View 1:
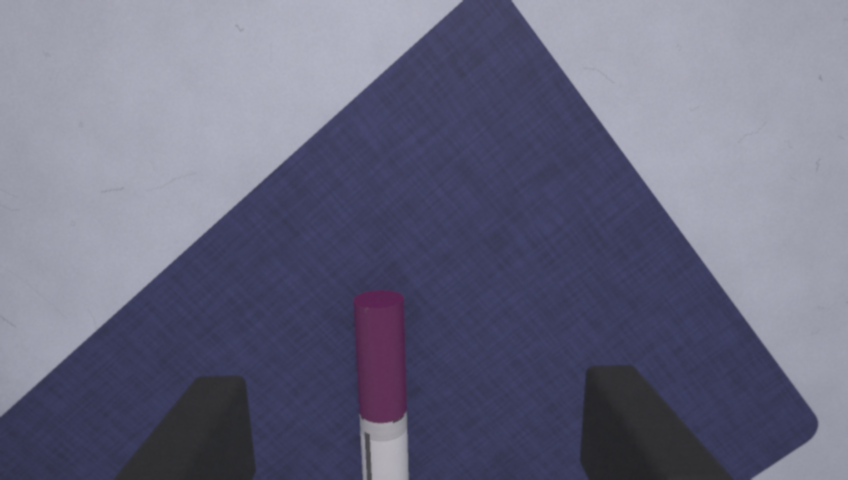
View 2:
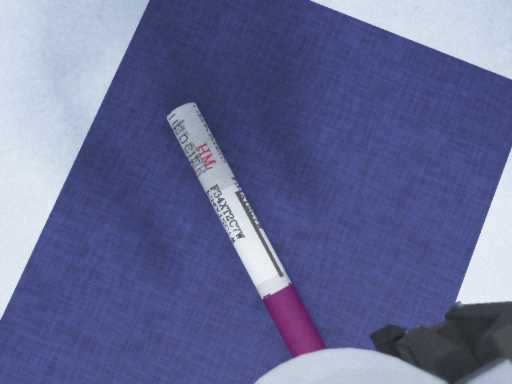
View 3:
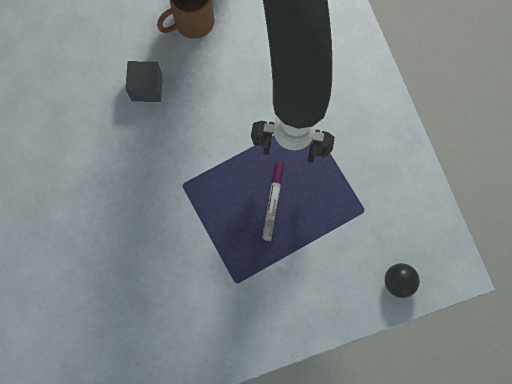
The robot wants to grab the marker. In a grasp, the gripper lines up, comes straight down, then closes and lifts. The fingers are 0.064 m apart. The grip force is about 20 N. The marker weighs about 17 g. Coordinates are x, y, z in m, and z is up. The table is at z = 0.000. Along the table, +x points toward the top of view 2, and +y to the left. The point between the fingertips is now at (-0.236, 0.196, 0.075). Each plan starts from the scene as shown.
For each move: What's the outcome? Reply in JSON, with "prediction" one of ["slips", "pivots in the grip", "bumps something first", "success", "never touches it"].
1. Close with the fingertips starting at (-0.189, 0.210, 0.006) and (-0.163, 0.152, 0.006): {"prediction": "bumps something first"}
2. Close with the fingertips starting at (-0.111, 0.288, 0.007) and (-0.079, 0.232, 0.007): {"prediction": "never touches it"}
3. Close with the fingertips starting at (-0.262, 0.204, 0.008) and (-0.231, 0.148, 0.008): {"prediction": "never touches it"}
